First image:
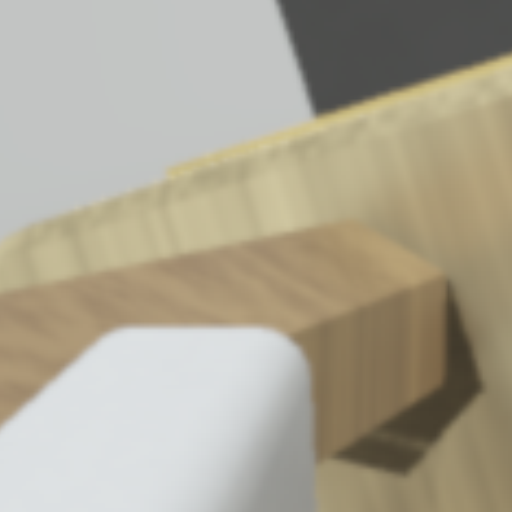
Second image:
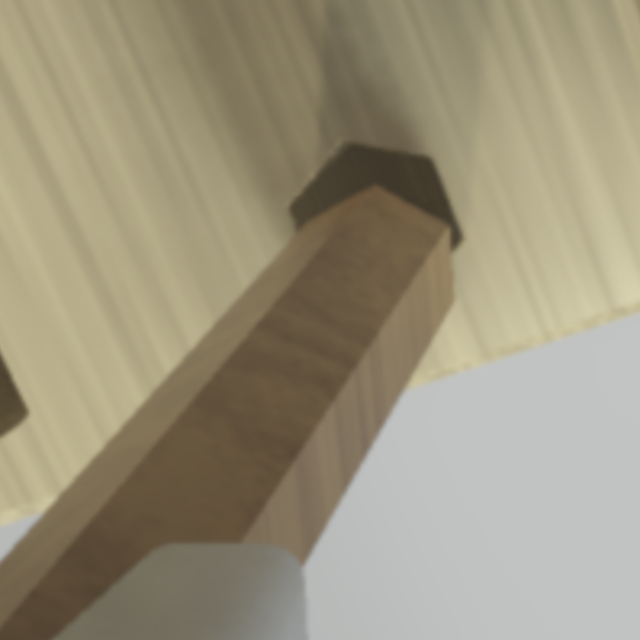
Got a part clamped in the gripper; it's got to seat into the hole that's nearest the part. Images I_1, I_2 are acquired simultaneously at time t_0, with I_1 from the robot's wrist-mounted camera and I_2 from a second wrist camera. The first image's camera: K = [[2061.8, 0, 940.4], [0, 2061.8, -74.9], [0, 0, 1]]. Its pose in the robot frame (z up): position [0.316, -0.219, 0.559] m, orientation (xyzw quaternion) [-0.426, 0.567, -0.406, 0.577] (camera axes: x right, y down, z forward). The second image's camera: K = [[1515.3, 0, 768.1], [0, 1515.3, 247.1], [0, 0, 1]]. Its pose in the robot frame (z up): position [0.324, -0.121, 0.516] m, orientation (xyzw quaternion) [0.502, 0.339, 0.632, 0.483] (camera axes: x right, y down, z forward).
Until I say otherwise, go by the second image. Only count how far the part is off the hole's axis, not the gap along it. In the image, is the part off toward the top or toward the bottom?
Bottom
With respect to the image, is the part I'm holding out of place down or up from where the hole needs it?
down
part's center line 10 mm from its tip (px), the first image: (312, 343)
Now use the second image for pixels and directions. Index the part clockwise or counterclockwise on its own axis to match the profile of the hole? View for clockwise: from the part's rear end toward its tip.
counterclockwise
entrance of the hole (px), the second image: (375, 222)
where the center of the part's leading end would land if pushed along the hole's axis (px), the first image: (361, 320)
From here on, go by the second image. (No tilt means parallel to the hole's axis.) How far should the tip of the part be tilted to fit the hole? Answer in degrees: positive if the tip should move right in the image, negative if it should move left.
-6°
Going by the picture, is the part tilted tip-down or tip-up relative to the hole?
tip-up
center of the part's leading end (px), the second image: (381, 262)
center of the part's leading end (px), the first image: (349, 328)
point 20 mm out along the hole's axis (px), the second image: (334, 280)
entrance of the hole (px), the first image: (372, 364)
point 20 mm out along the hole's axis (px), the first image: (262, 440)
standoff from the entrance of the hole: 3 mm
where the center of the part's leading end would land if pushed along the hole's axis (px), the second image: (385, 255)
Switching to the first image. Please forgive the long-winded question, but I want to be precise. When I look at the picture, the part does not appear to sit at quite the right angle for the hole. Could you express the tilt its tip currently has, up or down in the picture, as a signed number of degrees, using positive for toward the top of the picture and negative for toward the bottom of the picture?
-7°
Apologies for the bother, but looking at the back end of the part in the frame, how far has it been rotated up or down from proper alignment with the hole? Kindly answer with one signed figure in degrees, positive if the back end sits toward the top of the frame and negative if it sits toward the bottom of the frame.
+7°
